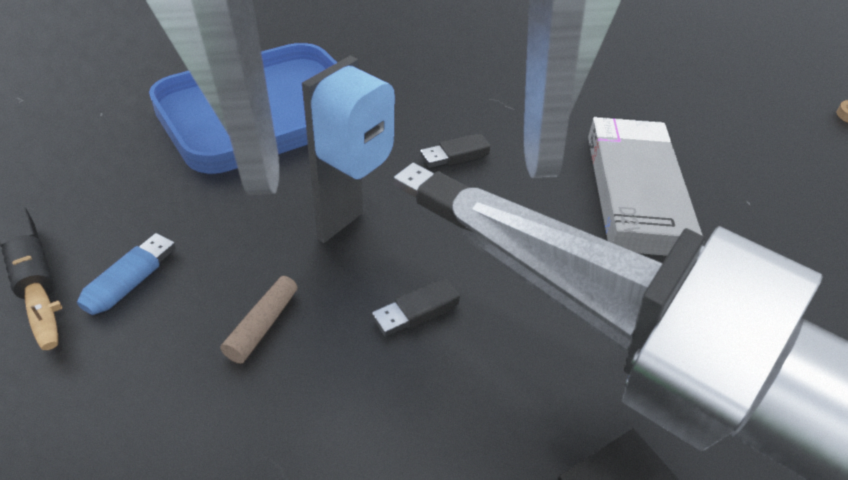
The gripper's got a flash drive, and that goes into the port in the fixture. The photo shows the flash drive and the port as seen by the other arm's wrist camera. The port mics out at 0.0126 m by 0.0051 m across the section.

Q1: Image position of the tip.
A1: [403, 173]
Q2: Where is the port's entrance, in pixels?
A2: [374, 131]
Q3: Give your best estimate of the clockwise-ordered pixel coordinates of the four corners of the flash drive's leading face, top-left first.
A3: [393, 176], [412, 162], [412, 170], [393, 185]
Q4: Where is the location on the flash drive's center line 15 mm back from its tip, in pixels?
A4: [433, 190]
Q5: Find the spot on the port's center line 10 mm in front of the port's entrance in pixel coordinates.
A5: [392, 141]
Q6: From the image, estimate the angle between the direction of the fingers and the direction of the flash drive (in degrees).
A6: 0
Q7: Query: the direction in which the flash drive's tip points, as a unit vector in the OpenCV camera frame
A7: [-0.79, -0.46, 0.40]
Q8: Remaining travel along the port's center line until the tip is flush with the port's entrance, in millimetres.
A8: 28 mm
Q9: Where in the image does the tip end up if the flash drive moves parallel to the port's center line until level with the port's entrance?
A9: [350, 145]
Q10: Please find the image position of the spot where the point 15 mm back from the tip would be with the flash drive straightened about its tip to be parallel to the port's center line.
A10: [433, 190]
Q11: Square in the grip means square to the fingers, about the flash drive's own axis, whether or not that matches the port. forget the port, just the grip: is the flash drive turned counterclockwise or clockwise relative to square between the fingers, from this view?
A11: clockwise
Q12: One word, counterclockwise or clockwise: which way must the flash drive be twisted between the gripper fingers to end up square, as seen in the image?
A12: counterclockwise
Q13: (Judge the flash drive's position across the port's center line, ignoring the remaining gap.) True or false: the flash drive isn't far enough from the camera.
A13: True
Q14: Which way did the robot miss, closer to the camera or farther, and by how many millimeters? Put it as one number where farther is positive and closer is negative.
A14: -11 mm
